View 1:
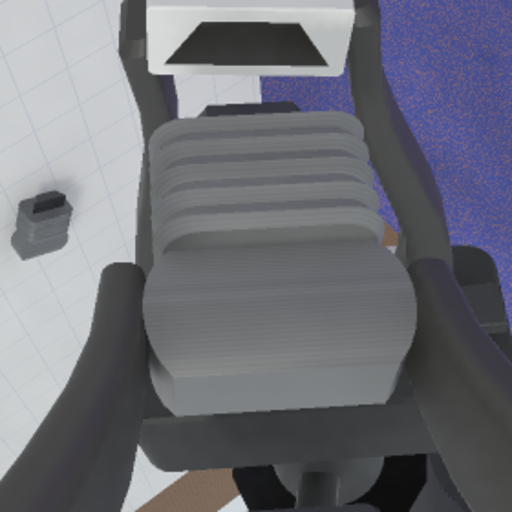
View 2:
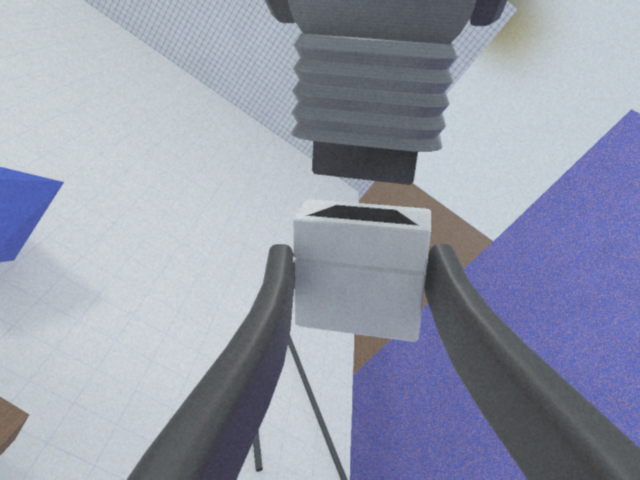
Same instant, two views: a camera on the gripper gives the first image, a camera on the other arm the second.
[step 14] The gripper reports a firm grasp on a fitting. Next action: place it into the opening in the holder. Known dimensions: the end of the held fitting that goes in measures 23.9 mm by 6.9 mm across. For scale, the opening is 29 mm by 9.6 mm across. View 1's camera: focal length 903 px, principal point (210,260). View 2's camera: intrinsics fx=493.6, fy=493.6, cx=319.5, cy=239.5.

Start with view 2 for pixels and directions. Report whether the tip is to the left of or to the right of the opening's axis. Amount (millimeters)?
1 mm left
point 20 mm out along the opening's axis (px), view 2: (367,137)
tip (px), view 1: (249,117)
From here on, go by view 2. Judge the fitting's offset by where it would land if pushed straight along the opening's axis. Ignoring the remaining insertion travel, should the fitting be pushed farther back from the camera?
Yes.
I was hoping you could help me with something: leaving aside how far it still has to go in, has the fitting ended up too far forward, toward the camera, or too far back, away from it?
forward
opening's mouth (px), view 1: (248,44)
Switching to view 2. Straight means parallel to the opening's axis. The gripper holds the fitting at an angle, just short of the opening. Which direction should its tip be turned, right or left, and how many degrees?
Right, 3 degrees
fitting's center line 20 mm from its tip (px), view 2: (371,89)
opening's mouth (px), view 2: (363,213)
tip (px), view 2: (363,175)
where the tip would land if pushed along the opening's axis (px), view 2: (360,221)
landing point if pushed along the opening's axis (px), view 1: (246,67)
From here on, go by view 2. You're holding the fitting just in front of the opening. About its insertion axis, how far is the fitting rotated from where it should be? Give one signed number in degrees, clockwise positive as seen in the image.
-2°
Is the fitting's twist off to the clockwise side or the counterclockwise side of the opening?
counterclockwise
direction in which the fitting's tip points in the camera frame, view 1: [-0.07, -0.82, 0.56]
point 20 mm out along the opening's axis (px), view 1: (253,131)
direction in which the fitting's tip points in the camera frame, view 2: [-0.06, 0.90, 0.44]
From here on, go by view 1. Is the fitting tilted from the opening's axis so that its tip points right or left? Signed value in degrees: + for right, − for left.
-3
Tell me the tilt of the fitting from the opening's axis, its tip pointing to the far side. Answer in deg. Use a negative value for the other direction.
0
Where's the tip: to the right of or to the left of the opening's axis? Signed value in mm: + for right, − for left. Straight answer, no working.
-1
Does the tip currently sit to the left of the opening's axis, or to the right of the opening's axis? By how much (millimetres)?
1 mm left
